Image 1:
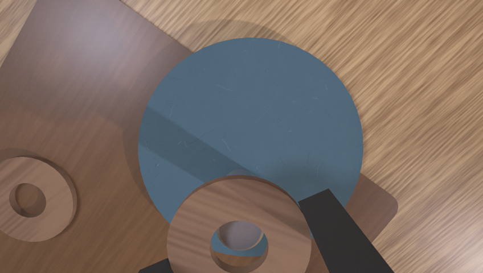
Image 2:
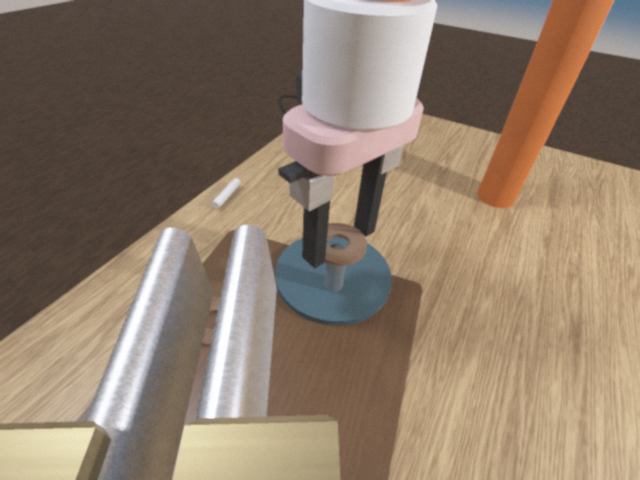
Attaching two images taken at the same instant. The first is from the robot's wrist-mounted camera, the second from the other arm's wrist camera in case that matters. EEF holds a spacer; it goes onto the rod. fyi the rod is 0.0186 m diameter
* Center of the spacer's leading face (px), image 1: [239, 240]
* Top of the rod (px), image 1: [240, 230]
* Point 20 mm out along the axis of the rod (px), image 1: [240, 261]
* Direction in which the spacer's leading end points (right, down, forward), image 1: [0.00, -0.19, 0.98]
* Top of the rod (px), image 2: [337, 249]
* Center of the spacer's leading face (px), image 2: [338, 245]
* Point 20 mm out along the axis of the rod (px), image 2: [339, 233]
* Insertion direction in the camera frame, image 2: [-0.05, 0.73, 0.68]
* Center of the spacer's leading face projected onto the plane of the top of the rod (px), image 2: [337, 250]
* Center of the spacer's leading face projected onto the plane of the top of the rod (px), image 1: [239, 232]
